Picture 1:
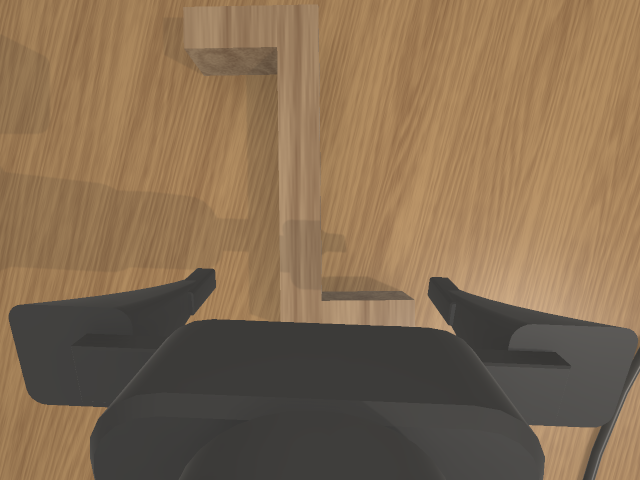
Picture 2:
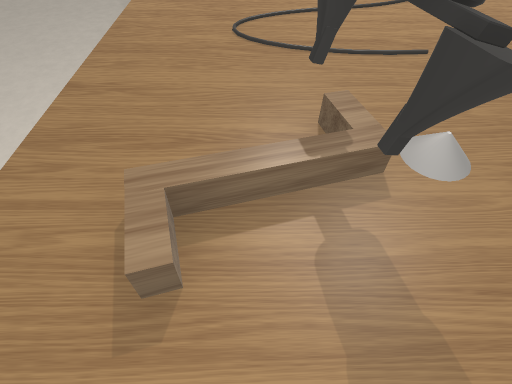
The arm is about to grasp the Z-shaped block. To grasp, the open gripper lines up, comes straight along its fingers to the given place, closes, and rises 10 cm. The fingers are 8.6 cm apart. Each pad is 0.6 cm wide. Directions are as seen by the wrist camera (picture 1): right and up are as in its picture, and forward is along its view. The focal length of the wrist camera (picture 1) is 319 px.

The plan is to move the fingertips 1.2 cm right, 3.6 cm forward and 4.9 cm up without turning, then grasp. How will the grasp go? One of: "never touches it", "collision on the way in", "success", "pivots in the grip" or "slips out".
success

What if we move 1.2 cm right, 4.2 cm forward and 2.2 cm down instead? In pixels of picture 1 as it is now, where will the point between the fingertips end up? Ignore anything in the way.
(343, 313)

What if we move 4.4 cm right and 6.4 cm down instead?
(431, 440)
